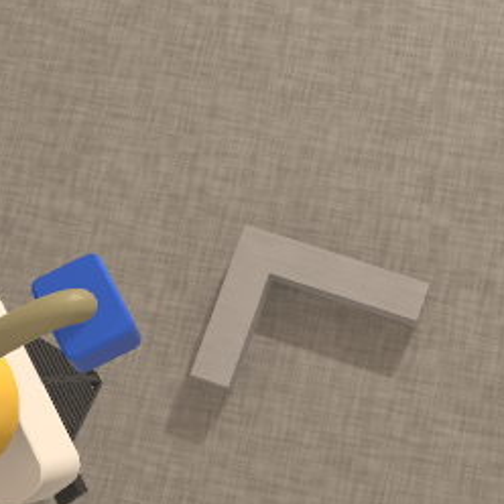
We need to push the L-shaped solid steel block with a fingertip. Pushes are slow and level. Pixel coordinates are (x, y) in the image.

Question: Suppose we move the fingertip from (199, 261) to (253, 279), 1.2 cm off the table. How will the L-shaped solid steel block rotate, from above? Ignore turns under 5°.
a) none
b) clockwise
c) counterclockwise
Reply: a
